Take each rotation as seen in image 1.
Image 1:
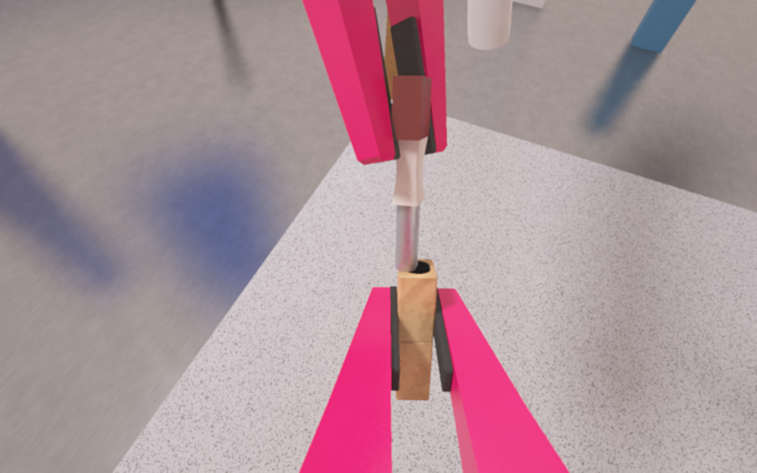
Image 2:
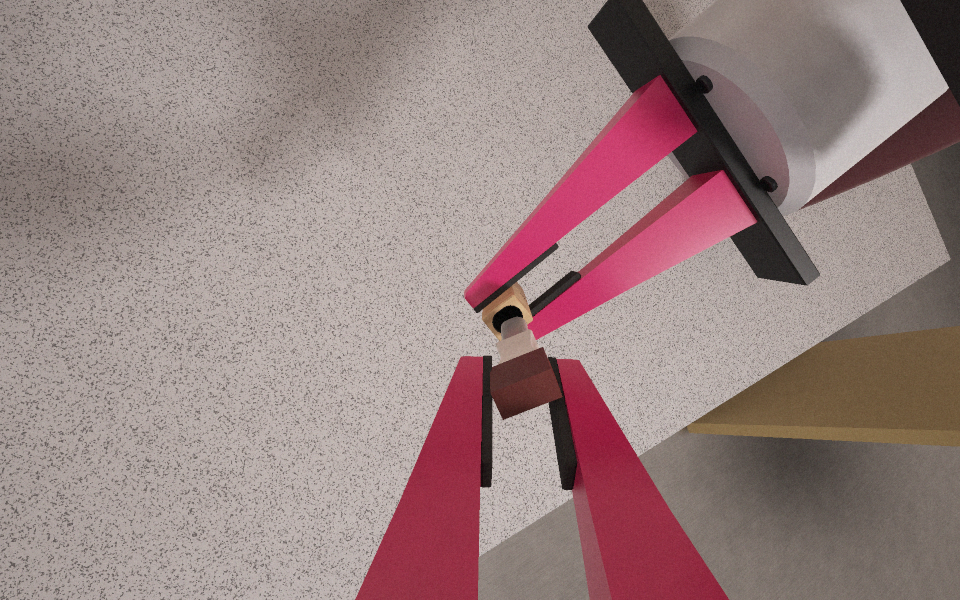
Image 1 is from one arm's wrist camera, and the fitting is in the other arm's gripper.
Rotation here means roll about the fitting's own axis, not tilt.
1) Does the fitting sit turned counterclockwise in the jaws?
yes

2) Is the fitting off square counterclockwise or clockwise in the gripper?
counterclockwise
